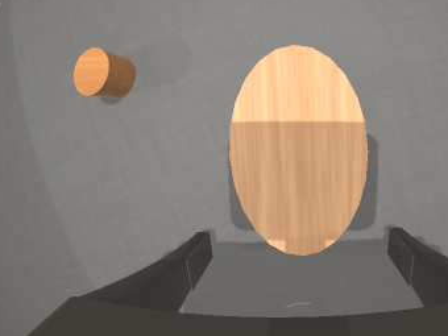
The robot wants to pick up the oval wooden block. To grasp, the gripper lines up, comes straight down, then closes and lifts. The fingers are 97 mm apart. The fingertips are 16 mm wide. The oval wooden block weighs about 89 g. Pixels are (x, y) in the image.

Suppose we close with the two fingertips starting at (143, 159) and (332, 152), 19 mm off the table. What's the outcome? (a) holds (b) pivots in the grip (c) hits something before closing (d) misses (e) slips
c
